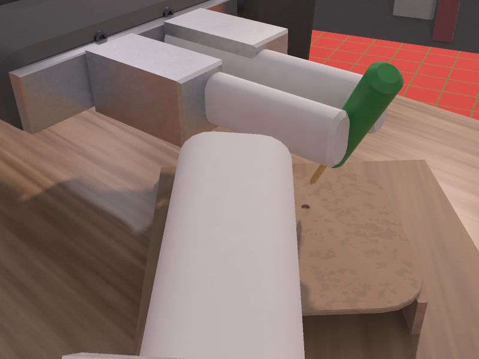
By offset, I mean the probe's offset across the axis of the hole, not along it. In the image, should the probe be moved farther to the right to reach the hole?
No
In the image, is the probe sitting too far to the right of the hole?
Yes
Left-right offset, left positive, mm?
-1.2 mm
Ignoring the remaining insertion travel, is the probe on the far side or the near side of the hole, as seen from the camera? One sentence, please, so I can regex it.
It is on the far side.
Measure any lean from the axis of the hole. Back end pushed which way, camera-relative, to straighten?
Away from the camera.
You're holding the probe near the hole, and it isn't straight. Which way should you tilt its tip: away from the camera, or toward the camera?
toward
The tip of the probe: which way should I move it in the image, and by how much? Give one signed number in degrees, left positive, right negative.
-15°
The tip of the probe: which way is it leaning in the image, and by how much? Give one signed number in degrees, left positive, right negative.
15°
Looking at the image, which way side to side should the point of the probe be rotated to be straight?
Right
